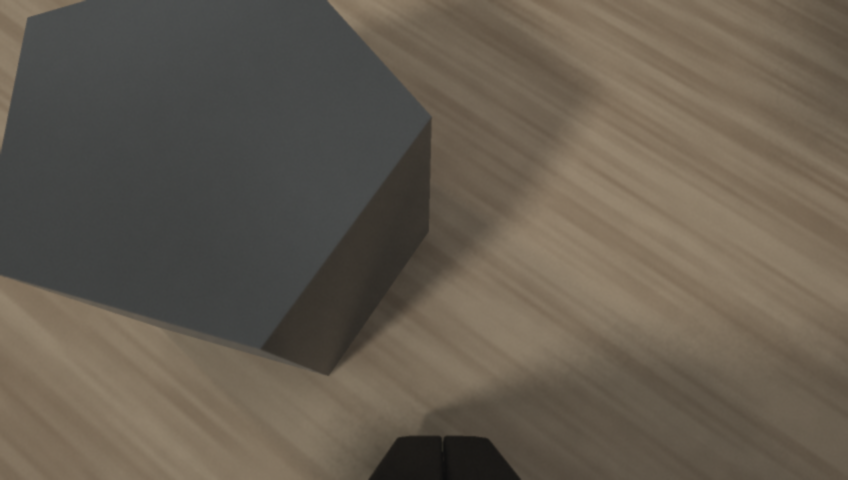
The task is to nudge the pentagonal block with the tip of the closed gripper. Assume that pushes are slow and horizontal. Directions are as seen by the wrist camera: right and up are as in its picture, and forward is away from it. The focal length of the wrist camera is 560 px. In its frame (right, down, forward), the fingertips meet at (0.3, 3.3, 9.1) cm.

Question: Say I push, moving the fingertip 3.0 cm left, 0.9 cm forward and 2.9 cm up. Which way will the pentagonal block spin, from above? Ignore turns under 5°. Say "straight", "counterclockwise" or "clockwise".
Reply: clockwise

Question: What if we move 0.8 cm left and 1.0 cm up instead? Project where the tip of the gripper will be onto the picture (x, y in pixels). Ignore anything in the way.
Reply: (392, 382)

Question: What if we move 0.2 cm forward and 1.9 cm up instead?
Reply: (442, 326)
